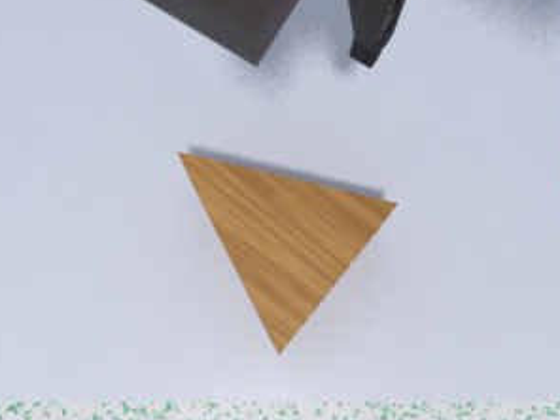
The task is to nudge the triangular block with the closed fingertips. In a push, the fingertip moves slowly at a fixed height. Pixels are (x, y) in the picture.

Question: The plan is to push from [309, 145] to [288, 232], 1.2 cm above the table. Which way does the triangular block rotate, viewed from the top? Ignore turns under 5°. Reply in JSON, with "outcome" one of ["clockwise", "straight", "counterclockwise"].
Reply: {"outcome": "straight"}
